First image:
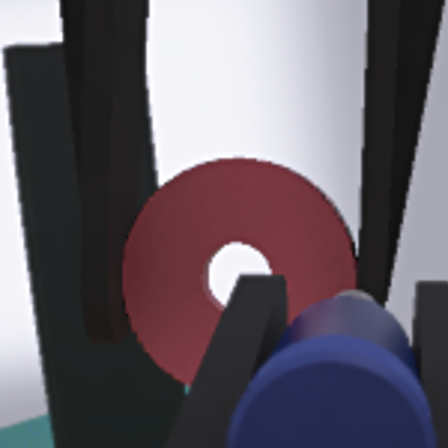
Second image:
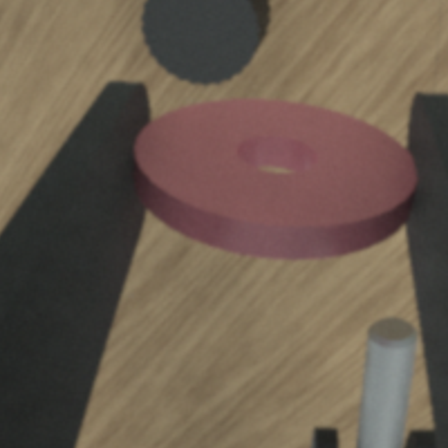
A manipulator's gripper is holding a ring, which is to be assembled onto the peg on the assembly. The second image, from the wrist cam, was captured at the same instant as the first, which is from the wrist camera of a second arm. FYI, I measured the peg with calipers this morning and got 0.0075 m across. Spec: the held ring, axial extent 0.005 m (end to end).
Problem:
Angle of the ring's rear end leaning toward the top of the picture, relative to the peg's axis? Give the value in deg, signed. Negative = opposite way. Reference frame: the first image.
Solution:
0
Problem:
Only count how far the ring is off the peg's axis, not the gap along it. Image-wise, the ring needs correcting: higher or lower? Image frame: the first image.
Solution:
Lower
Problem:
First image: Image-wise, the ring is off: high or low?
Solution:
High
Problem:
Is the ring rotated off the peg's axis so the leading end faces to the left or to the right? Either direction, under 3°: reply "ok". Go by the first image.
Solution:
left
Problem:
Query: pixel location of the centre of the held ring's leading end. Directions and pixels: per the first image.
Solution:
(236, 278)
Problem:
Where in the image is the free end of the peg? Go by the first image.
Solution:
(352, 318)
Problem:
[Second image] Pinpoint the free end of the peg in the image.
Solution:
(393, 328)
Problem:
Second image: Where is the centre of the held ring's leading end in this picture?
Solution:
(273, 185)
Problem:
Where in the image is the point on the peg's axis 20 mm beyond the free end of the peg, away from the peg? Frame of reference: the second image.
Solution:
(406, 211)
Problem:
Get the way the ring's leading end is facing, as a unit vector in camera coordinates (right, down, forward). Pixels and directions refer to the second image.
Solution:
[-0.11, 0.93, 0.36]
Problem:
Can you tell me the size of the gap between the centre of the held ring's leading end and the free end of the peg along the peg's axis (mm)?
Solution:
24.6 mm
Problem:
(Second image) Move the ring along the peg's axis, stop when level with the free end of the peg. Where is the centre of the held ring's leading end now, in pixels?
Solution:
(270, 335)
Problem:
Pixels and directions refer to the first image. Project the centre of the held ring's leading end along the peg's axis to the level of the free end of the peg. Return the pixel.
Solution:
(214, 294)
